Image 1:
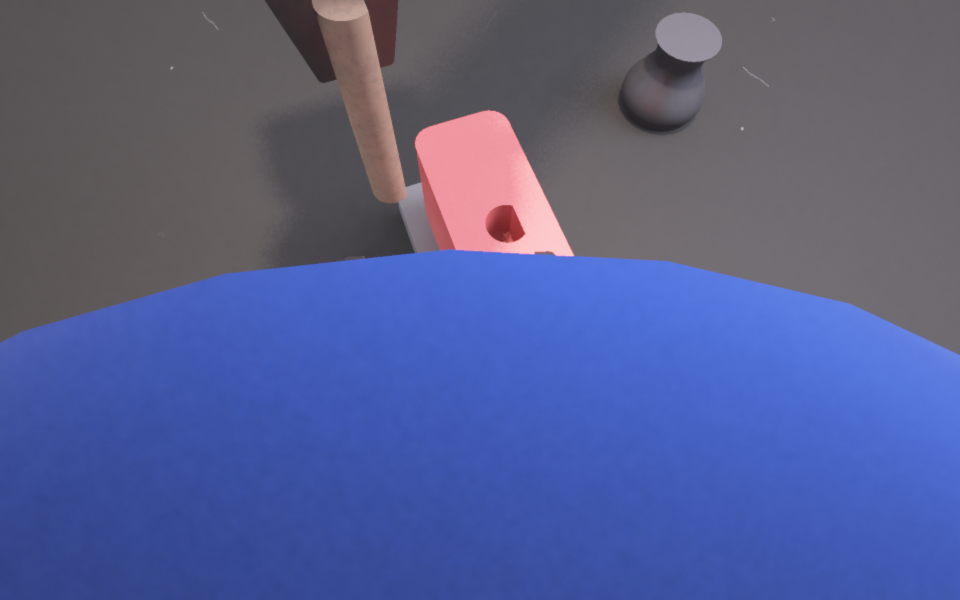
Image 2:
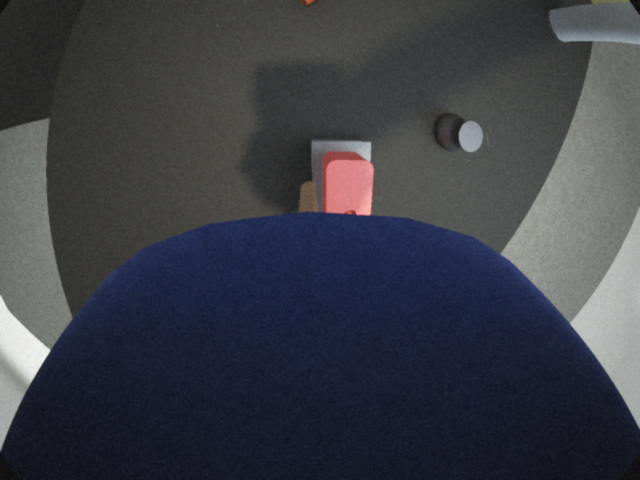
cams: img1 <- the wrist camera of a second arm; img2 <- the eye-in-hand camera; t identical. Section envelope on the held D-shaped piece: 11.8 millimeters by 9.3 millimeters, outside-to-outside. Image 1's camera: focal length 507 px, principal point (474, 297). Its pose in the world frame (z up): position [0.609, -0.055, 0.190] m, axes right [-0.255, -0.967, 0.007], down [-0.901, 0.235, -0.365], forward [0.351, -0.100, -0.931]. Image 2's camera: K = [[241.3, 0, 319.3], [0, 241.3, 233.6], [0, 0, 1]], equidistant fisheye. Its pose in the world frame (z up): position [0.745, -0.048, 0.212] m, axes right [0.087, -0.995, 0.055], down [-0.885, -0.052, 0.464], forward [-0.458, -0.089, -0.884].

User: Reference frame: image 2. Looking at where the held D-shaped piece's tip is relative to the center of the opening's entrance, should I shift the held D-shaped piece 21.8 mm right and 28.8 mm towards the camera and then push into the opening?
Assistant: Not yet. That move goes the wrong way. Move the held D-shaped piece 21.8 mm right and 28.8 mm away from the camera. Then push it straight in.
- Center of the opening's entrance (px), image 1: (506, 223)
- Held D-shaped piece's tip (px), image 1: (391, 186)
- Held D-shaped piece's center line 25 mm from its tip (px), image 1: (377, 130)
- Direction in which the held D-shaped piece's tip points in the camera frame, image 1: [-0.01, 0.36, 0.93]
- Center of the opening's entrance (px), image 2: (350, 218)
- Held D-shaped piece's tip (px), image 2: (309, 190)
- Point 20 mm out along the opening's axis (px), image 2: (355, 231)
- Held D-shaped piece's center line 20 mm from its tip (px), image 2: (309, 200)
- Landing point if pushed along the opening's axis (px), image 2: (309, 189)
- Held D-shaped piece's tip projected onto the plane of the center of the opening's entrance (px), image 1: (393, 191)
